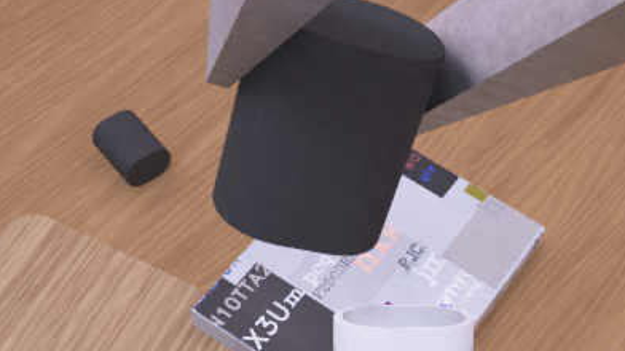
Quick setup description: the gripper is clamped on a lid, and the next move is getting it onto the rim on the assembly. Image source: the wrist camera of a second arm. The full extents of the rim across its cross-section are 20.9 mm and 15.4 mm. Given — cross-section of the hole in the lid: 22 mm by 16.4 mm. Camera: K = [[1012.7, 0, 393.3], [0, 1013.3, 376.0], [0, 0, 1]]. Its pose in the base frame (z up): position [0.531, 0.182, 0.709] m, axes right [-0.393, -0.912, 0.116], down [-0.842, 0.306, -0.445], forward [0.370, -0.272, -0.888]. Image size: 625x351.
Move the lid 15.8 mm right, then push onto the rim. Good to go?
Not yet. Tilt the lid's rear end 16° left and 20° farther from the camera, pivoting on its leading end. Turn it 9° clockwise, as seen from its rear end. Then make that move, and push it straight on.
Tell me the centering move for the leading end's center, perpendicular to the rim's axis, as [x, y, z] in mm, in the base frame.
[-5.8, -14.7, 1.0]
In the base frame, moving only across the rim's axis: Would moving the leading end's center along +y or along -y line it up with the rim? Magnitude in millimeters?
14.7 mm -y
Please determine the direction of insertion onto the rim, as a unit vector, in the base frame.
[-0.69, 0.23, -0.69]
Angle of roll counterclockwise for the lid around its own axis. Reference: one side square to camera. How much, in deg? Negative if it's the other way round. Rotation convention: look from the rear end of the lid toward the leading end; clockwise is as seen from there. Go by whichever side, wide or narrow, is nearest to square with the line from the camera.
15
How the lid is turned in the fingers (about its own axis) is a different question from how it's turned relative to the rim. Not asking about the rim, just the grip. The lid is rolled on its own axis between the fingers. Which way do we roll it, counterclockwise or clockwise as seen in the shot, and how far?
Counterclockwise, 10°
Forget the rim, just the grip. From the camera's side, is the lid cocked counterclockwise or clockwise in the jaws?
clockwise
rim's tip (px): [403, 316]
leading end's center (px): [296, 216]
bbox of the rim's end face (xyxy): [333, 304, 473, 329]
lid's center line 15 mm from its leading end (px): [324, 121]
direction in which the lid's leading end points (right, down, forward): [-0.31, 0.77, 0.56]
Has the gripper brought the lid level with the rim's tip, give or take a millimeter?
no
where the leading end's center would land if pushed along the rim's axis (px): [297, 316]
